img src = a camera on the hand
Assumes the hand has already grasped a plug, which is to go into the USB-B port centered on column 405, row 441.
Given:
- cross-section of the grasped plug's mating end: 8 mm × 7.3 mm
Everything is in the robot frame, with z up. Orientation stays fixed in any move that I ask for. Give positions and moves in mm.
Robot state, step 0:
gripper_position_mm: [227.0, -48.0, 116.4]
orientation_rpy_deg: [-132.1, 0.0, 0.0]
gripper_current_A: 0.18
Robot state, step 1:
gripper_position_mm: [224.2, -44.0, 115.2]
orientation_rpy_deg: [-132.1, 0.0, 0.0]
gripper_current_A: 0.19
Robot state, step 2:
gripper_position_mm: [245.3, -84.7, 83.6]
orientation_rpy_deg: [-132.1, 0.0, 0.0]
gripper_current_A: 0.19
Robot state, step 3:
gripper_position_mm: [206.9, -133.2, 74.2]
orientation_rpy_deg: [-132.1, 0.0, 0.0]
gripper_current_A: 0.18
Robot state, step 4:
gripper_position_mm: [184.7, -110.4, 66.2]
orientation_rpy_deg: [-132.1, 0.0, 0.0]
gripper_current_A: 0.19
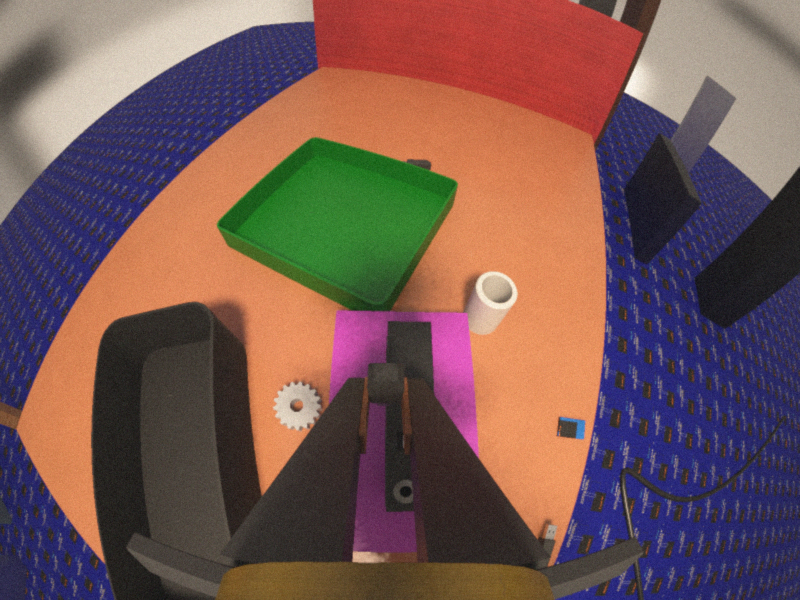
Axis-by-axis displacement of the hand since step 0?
[-42.3, -62.4, -50.2]
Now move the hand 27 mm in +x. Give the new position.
[211.7, -110.4, 66.2]
